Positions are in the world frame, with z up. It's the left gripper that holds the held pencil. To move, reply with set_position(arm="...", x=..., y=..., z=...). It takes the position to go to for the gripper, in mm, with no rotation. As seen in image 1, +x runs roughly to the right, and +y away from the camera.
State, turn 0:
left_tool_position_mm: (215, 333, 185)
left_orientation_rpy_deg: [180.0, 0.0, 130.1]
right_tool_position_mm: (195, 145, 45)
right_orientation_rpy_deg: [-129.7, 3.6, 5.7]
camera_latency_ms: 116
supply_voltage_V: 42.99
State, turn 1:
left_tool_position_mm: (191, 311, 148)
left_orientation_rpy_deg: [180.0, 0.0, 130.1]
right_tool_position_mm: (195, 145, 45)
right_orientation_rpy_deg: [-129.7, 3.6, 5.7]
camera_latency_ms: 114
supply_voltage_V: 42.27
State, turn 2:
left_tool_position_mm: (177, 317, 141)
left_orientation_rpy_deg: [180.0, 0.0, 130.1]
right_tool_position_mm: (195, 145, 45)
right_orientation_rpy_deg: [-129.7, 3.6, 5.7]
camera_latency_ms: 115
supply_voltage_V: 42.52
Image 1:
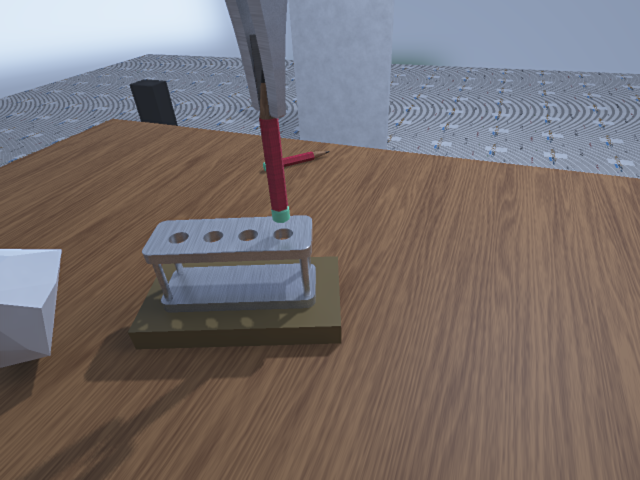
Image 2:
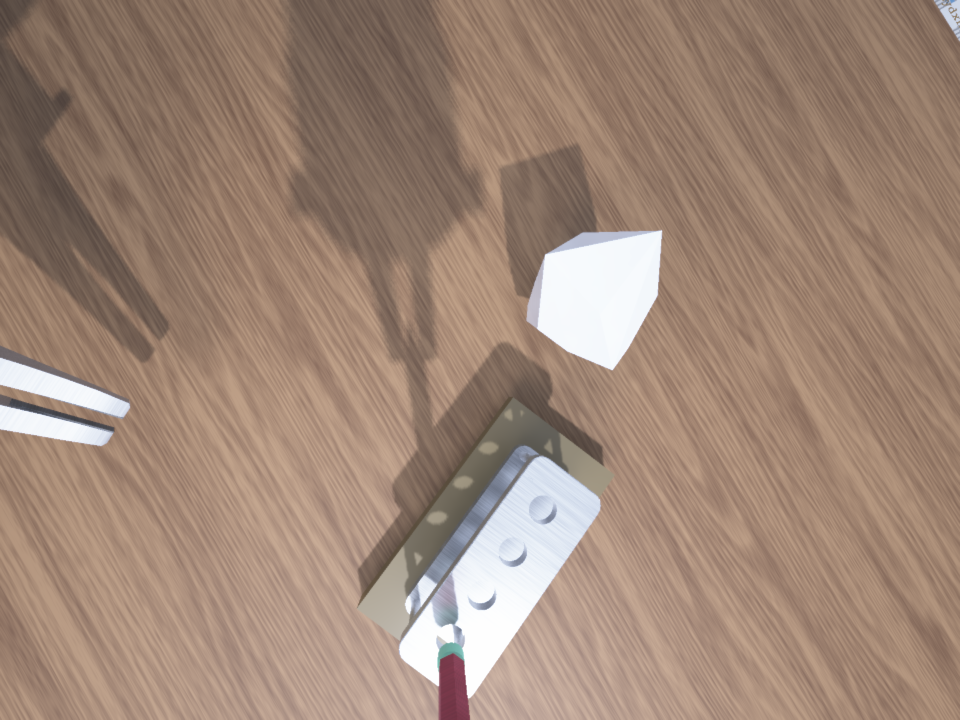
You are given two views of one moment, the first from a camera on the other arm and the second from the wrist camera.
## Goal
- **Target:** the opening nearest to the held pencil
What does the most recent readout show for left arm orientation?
[180.0, 0.0, 130.1]
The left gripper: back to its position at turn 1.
set_position(arm="left", x=191, y=311, z=148)
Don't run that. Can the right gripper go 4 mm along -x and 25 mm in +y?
set_position(arm="right", x=191, y=170, z=45)
